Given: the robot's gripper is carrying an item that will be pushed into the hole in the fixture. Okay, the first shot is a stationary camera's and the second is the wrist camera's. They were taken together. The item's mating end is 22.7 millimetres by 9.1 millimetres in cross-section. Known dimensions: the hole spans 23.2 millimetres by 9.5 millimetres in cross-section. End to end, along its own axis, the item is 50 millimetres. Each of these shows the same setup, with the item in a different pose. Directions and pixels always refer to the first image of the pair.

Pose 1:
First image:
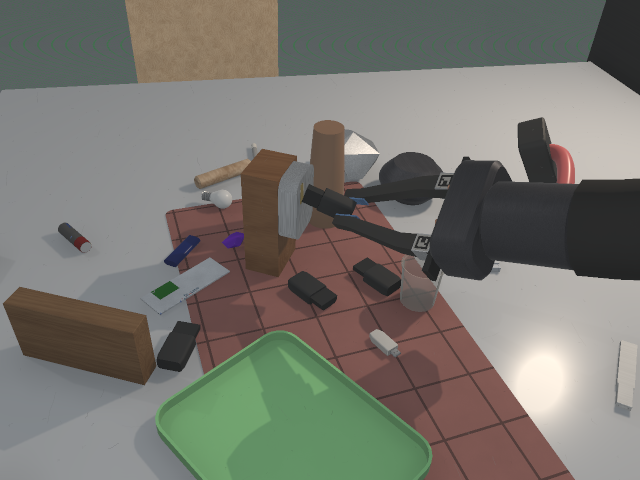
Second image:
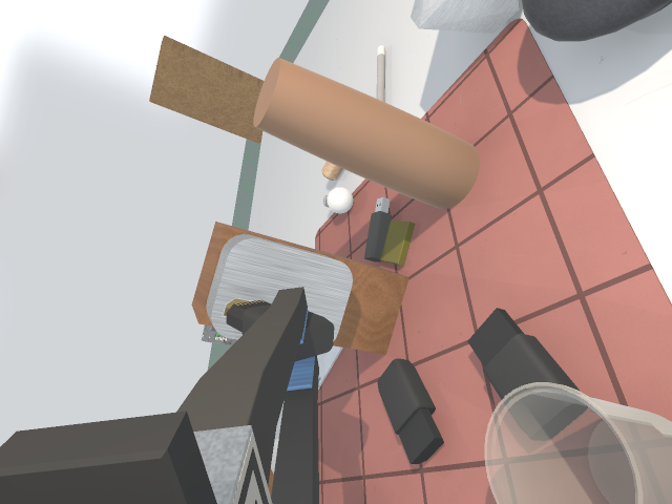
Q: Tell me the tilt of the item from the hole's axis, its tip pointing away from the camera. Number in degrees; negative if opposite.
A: -14

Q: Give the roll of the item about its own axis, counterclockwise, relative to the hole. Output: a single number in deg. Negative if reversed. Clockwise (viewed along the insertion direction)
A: +14

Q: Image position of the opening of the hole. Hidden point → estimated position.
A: (301, 192)

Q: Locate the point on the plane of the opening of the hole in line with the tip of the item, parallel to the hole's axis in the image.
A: (302, 191)

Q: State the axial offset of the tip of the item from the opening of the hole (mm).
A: 3.7

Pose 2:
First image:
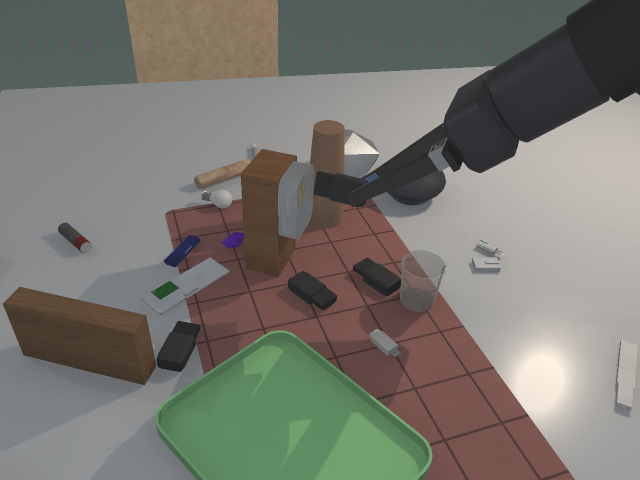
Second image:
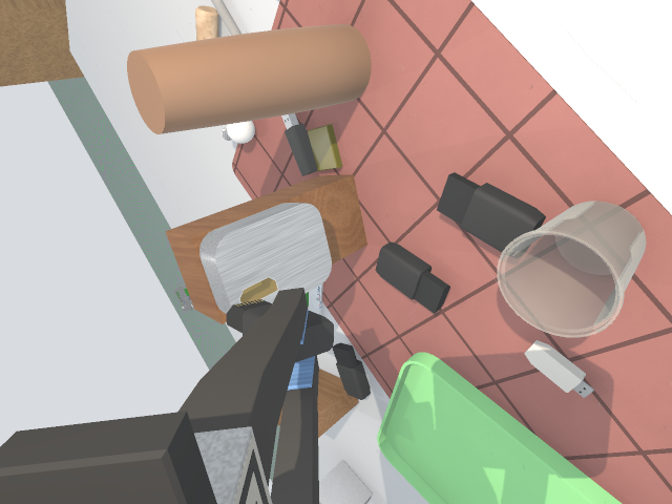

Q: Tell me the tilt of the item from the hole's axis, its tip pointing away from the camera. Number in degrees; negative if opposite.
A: +1

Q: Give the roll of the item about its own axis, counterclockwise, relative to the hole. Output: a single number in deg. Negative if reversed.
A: -17

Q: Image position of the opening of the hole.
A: (301, 192)

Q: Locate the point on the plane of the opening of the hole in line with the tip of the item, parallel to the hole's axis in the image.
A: (302, 179)

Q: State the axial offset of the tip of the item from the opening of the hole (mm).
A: 14.7

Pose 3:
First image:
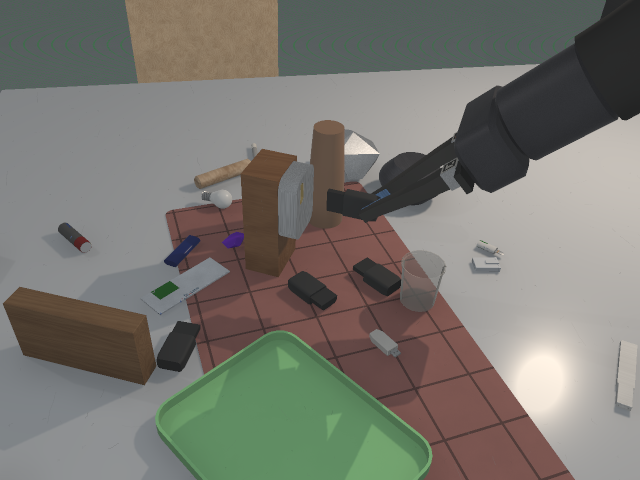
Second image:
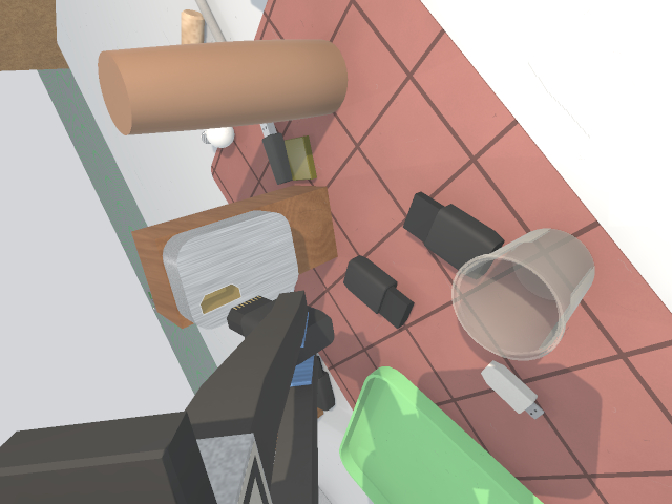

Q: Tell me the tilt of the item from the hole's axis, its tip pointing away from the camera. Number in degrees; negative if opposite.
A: 0

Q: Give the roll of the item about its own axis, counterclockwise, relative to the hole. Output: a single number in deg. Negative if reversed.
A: 0

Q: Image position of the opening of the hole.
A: (301, 192)

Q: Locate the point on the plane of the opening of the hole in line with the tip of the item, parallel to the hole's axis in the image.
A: (301, 192)

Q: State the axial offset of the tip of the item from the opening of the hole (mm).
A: 27.3

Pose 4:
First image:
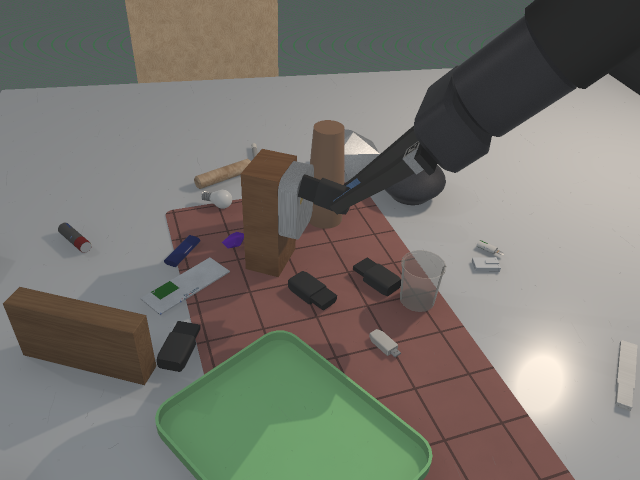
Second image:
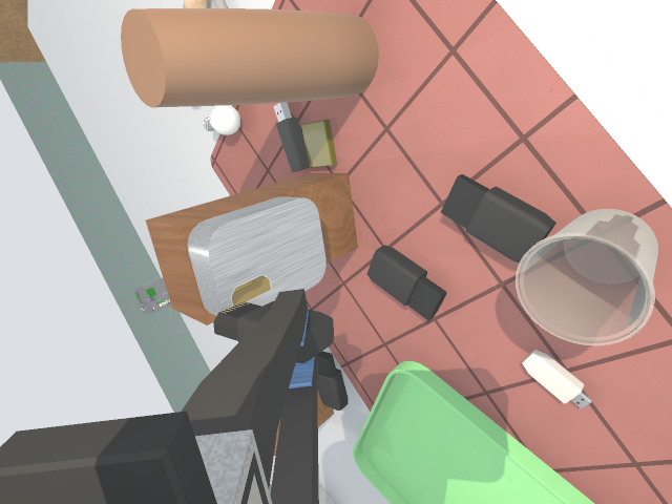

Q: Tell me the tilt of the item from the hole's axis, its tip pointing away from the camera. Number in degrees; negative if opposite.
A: -4

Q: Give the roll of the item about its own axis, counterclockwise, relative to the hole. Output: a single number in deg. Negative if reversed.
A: -9

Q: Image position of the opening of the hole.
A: (301, 192)

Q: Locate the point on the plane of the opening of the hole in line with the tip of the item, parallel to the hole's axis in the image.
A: (299, 184)

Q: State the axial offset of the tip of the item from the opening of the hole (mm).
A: 1.9

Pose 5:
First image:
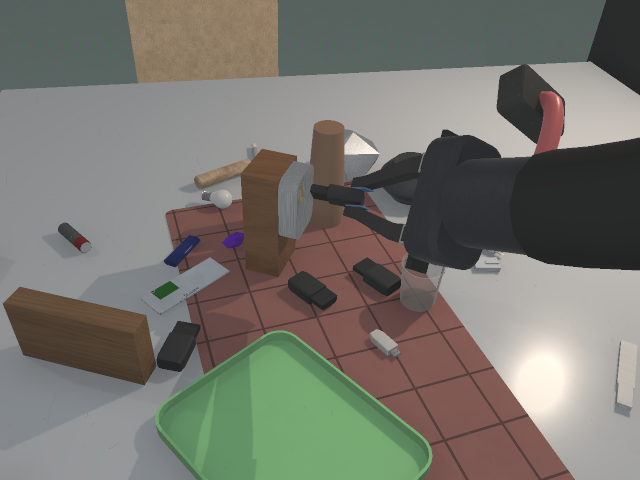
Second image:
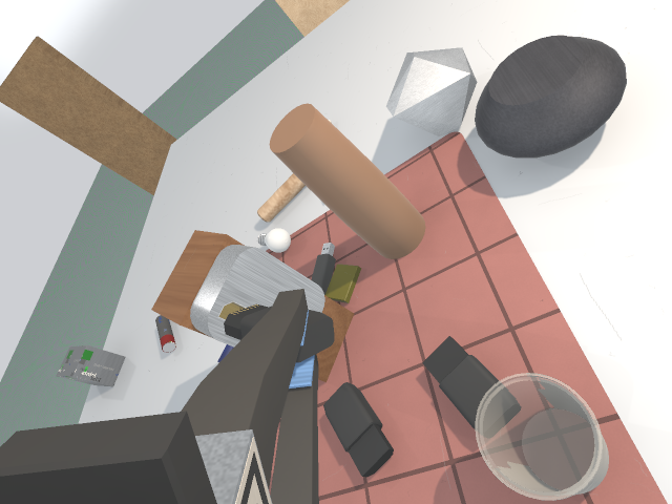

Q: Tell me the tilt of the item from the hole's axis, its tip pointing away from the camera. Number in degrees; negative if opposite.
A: -2

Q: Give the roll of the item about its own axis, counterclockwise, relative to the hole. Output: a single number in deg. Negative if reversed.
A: +39

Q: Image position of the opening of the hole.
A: (301, 192)

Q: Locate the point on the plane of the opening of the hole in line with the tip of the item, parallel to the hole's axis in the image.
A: (301, 188)

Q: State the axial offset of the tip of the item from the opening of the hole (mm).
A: 11.2
